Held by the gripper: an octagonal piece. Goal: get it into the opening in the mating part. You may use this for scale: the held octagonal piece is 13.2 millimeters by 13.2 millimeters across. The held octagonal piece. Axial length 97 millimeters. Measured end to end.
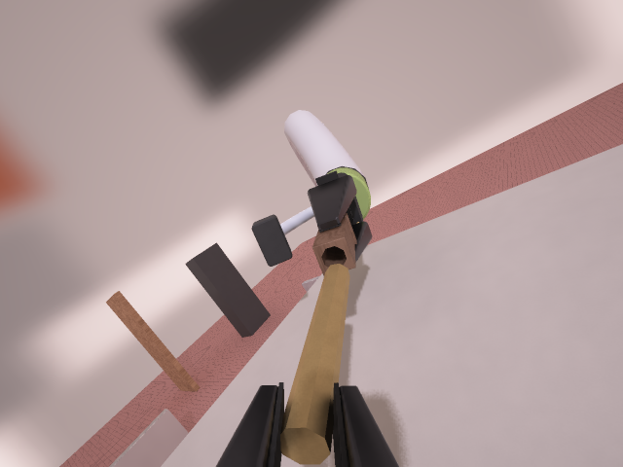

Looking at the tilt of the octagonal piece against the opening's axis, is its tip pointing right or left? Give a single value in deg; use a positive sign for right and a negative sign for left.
3
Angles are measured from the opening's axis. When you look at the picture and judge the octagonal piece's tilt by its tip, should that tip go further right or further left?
The tip should go further left.
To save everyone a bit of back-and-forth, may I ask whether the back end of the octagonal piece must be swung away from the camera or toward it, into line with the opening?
Toward
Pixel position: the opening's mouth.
(334, 257)
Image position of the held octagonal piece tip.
(337, 274)
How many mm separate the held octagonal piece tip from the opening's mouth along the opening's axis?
23.1 mm
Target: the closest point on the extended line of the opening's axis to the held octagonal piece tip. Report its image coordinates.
(331, 273)
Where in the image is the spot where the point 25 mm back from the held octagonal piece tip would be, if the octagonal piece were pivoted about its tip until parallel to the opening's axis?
(335, 296)
